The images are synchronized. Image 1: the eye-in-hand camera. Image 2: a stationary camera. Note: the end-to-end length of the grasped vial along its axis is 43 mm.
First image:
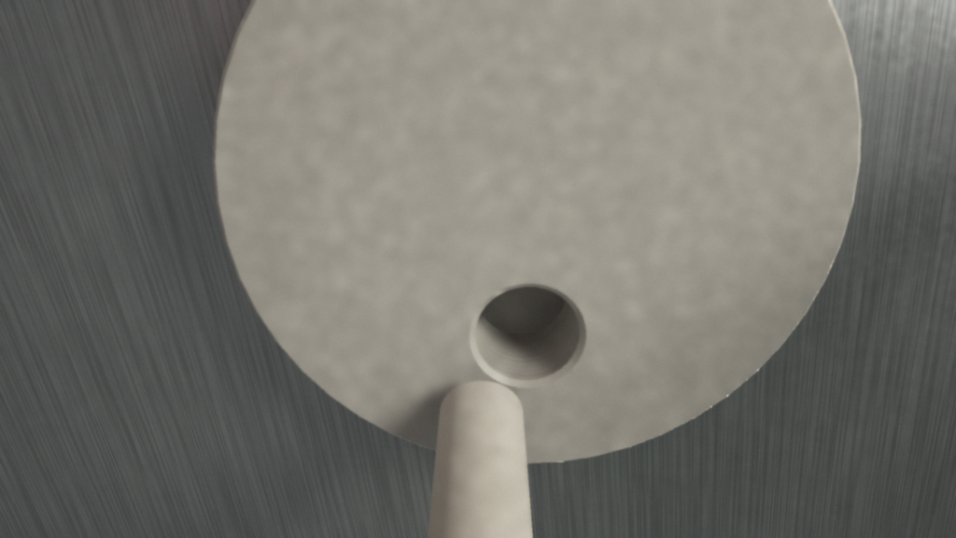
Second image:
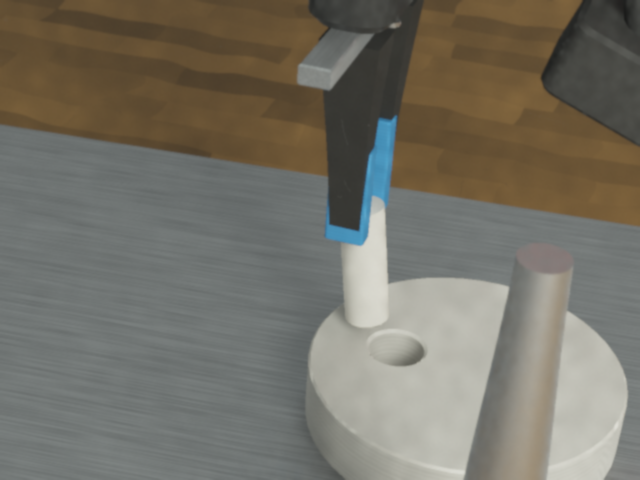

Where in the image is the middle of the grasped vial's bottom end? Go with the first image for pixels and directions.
(481, 409)
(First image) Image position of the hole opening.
(527, 337)
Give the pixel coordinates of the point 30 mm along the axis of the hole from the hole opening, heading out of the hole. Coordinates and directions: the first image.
(543, 442)
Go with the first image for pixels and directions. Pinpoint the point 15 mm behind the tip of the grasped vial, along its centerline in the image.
(480, 473)
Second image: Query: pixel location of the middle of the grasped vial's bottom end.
(367, 317)
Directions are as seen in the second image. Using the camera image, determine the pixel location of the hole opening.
(396, 347)
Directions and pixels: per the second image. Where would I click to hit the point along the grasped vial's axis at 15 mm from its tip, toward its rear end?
(365, 280)
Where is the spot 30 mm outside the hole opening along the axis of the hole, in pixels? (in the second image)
(405, 272)
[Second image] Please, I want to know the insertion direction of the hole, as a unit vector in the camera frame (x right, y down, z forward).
[-0.06, 0.84, 0.53]
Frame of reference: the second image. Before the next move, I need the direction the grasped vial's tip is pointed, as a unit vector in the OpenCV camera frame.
[0.06, 0.87, 0.49]
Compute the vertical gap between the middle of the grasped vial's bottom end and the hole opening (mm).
3.0
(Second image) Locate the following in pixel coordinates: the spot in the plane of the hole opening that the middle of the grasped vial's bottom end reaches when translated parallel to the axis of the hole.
(366, 324)
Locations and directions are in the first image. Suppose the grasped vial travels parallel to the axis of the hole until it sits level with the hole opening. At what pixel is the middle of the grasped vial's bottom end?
(481, 400)
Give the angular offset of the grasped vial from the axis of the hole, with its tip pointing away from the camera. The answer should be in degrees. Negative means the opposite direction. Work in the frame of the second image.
-2.0
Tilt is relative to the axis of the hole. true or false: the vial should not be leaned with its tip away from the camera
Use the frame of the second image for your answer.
false
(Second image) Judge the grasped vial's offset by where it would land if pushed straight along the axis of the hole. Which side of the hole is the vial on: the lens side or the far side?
the far side
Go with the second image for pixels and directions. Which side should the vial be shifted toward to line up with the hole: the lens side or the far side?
the lens side
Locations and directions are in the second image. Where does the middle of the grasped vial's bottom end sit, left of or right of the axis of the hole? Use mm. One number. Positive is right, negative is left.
-11.0
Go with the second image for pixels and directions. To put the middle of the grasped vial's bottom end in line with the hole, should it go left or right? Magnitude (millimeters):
11.0 mm right
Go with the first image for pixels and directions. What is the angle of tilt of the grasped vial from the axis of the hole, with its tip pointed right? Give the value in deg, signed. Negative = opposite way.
0.9
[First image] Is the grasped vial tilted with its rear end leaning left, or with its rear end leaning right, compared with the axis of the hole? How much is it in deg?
0.9° left
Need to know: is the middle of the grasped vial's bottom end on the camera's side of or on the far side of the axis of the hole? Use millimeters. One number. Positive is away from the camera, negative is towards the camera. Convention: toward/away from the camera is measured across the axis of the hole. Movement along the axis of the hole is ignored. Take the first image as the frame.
12.5
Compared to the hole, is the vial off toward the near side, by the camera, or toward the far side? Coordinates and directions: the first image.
Toward the far side, 12.5 mm.
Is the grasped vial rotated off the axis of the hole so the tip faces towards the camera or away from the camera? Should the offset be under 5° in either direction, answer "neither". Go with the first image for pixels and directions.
Towards
